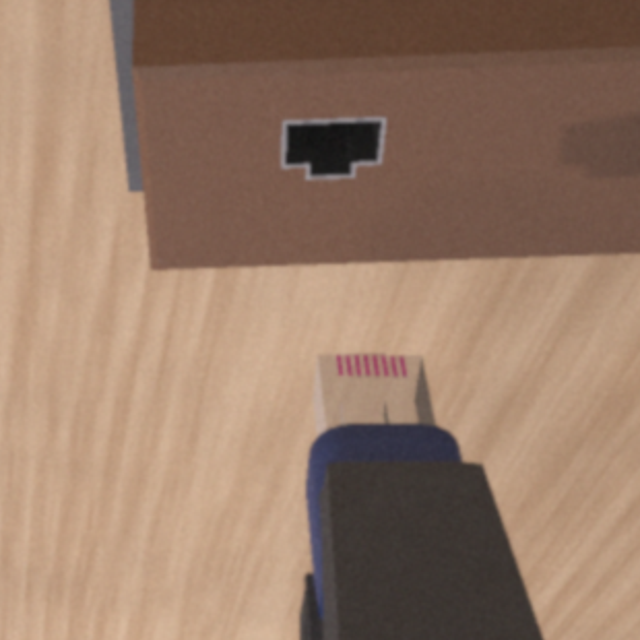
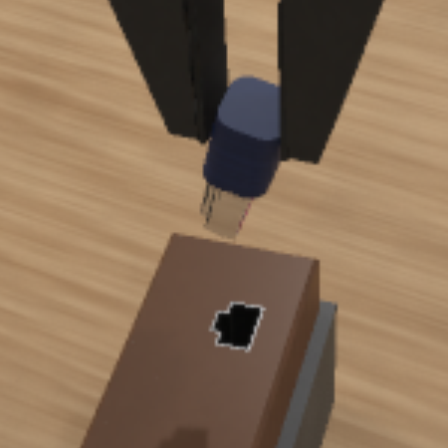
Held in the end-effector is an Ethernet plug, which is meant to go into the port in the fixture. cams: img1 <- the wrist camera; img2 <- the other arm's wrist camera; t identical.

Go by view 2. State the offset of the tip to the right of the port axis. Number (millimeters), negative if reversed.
-1.0
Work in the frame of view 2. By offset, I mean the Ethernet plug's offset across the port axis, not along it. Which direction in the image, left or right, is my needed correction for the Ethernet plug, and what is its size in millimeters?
Right, 1.0 mm
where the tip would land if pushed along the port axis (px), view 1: [341, 146]
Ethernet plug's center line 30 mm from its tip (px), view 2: [255, 114]
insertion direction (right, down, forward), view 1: [0.00, -0.82, 0.57]
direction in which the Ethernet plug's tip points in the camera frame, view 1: [0.01, -0.67, 0.74]
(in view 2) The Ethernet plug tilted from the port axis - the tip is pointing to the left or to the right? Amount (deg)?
left, 12.1°
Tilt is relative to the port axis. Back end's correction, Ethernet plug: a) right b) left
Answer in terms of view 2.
b
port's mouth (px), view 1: [332, 142]
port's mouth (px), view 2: [240, 325]
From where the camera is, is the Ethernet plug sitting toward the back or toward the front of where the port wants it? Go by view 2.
front
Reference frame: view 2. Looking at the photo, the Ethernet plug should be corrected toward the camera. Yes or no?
No
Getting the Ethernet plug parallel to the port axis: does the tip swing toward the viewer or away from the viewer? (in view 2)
toward
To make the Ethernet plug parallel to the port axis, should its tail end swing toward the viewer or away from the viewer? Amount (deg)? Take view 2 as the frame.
away, 4.1°
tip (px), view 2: [228, 216]
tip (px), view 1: [366, 375]
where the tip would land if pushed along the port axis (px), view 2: [235, 329]
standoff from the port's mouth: 37.2 mm
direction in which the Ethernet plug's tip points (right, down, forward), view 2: [-0.16, 0.60, 0.78]
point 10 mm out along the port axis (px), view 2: [238, 297]
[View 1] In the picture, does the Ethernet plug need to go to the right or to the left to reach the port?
It needs to go to the left.
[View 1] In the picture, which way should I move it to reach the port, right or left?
left
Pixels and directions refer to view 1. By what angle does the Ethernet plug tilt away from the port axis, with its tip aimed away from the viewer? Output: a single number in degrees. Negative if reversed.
12.7
